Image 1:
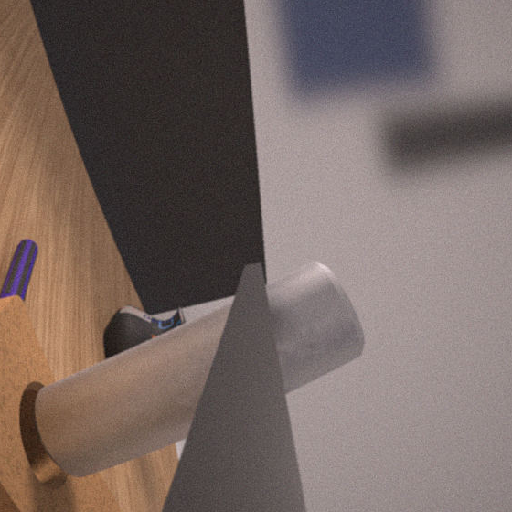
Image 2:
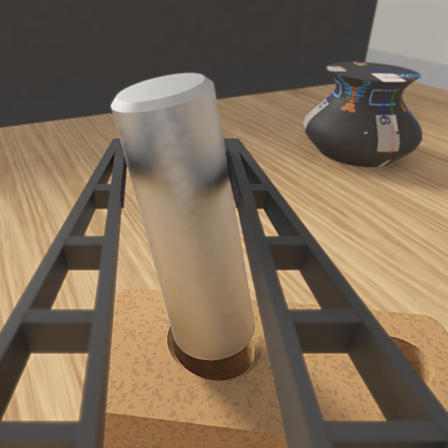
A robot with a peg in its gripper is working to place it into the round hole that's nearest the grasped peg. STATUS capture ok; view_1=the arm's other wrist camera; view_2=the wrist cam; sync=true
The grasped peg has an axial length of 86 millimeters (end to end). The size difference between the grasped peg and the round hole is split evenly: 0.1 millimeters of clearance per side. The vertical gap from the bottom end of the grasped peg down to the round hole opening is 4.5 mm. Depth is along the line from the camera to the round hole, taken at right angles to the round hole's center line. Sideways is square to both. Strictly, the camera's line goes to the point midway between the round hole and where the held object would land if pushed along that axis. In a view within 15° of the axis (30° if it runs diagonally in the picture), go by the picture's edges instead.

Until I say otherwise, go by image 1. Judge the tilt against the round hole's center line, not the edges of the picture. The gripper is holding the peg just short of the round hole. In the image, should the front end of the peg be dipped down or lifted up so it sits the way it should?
up

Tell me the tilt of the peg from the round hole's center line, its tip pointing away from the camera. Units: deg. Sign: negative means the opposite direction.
7

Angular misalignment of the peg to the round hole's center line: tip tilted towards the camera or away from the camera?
away

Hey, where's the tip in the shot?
[60, 433]

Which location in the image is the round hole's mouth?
[46, 435]

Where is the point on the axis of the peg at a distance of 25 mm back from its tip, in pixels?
[134, 403]

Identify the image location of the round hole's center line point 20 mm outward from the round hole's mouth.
[110, 425]

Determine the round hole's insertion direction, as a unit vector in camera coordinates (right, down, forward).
[-0.97, 0.23, -0.11]

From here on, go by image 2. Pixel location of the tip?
[214, 330]

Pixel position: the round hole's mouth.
[213, 340]

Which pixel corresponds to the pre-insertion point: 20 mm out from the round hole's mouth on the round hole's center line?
[217, 294]

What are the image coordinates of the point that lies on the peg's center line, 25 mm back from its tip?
[201, 271]

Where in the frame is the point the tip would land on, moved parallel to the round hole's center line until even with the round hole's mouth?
[213, 340]

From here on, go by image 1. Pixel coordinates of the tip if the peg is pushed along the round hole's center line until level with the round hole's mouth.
[46, 435]
